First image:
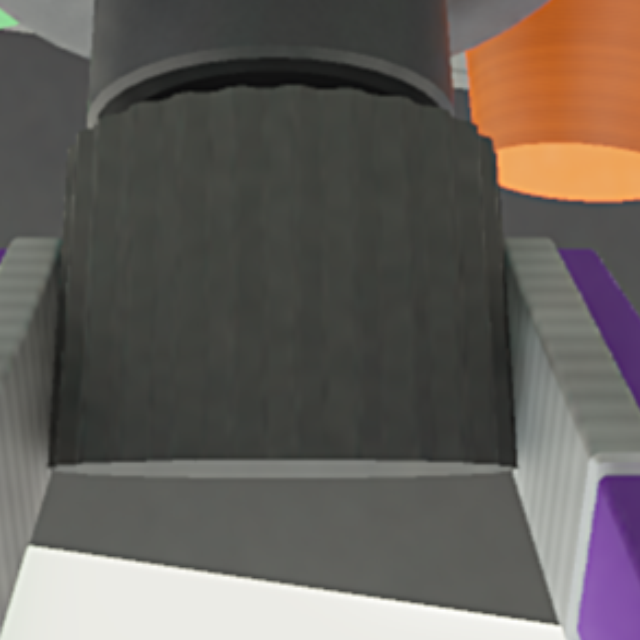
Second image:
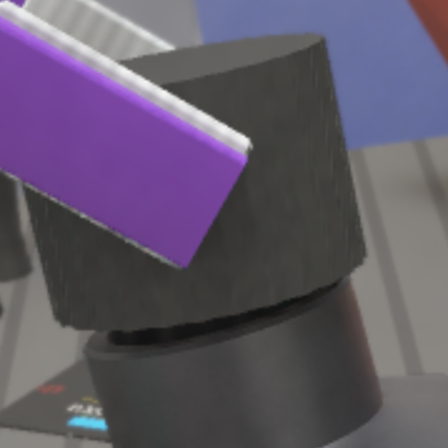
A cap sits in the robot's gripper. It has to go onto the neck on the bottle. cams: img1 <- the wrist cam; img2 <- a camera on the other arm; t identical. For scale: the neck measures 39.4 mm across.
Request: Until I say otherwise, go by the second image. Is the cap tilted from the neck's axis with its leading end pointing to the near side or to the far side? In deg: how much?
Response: far side, 1°
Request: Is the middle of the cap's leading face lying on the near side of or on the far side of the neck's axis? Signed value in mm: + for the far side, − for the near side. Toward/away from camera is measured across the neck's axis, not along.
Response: 1
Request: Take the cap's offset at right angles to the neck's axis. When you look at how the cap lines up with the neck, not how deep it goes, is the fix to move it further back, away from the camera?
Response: No
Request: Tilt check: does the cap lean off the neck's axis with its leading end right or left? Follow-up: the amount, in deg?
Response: left, 4°
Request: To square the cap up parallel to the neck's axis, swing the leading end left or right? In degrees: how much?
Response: right, 4°
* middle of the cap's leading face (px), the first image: x=282, y=166
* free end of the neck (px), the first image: x=271, y=139
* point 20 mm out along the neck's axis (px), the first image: x=272, y=321
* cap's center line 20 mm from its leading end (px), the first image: x=282, y=355
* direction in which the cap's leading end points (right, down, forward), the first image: [0.00, -0.95, 0.31]
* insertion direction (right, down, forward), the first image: [-0.01, -0.93, 0.37]
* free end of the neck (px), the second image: x=215, y=307
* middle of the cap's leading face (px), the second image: x=211, y=284
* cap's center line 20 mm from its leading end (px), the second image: x=181, y=146
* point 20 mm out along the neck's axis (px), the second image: x=176, y=171
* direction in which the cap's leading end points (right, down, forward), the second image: [0.17, 0.94, 0.30]
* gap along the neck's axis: 3 mm
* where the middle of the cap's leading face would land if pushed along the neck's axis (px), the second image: x=217, y=305
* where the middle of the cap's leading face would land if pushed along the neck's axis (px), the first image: x=282, y=139
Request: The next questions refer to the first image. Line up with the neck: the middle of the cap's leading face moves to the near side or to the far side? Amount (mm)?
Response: 0 mm
